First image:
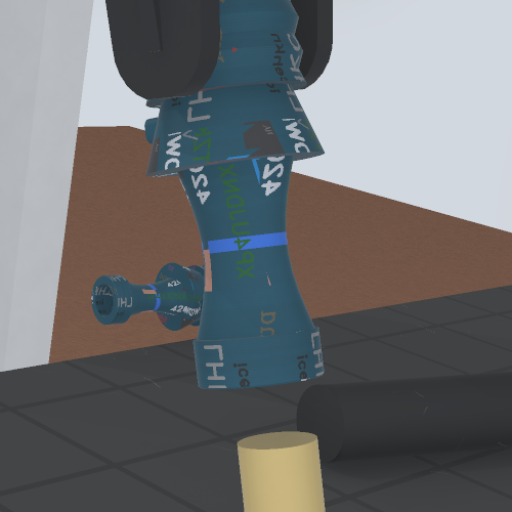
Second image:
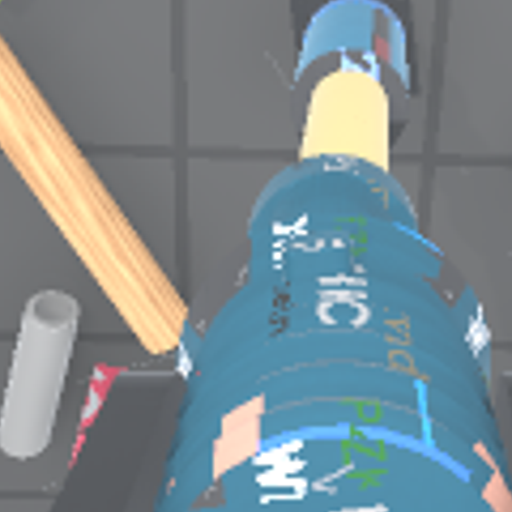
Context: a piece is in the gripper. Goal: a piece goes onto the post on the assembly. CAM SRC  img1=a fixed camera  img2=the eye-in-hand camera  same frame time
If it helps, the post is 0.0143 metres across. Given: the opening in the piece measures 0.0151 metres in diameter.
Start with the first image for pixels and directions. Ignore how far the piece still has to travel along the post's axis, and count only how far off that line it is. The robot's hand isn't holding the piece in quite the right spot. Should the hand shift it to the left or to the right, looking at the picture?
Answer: It should shift it to the right.
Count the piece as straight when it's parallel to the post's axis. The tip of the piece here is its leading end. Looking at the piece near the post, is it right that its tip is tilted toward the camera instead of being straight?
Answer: Yes
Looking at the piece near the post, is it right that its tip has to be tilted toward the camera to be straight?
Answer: No
